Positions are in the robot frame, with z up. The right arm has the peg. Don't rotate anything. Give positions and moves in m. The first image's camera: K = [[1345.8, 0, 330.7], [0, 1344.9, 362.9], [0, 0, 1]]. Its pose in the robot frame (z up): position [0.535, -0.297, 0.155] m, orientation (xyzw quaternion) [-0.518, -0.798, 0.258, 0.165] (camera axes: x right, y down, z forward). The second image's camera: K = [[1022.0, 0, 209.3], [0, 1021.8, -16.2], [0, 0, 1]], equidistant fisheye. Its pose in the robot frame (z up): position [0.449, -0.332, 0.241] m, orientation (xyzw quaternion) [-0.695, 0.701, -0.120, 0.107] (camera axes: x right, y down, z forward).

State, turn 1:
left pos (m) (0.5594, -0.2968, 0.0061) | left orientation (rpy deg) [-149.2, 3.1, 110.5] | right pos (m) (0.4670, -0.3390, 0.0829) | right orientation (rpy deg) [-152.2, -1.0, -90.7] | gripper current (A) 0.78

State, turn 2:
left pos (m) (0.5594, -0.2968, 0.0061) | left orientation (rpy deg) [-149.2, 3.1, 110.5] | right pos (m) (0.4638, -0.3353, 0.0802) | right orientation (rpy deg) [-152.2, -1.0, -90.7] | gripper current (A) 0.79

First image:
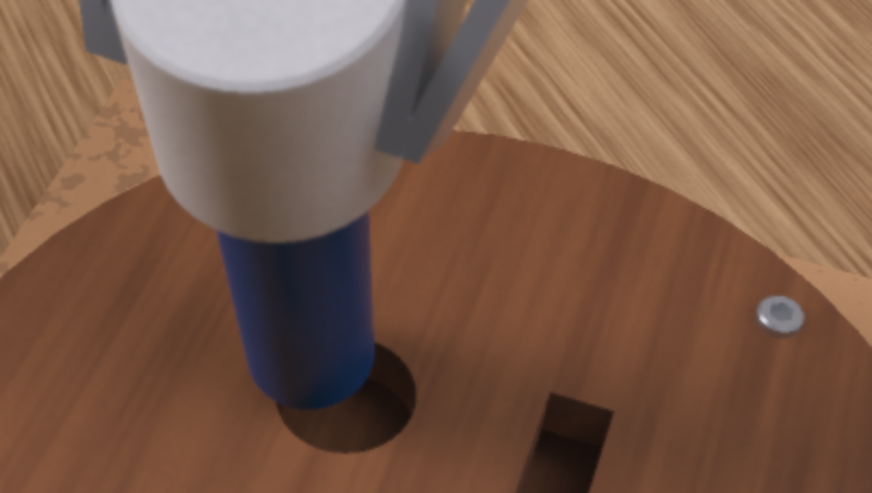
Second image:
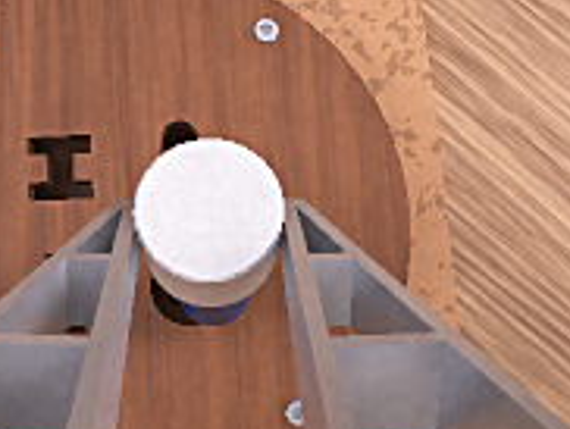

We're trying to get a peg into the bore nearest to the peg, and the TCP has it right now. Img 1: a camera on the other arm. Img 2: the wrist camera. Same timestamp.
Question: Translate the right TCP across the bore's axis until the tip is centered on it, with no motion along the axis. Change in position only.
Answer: (0.0013, 0.0049, 0.0000)

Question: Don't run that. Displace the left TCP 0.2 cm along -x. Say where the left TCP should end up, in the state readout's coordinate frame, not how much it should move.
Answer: (0.5574, -0.2968, 0.0061)
